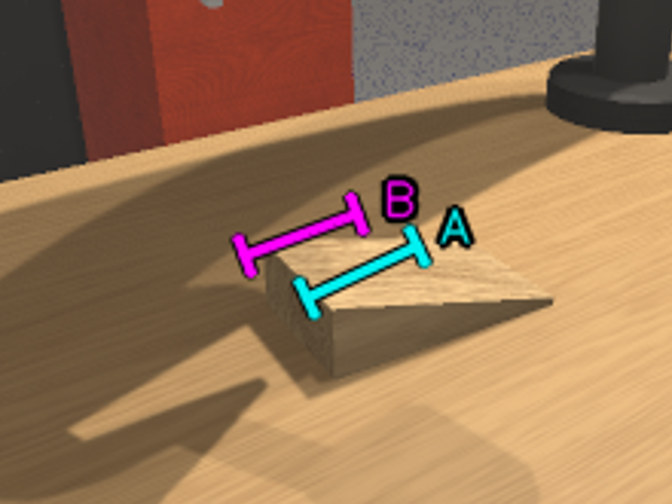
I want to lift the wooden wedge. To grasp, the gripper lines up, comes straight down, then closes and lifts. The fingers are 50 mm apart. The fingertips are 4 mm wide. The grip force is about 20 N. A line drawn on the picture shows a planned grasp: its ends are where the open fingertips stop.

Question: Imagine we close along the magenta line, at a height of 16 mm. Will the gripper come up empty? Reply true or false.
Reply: true
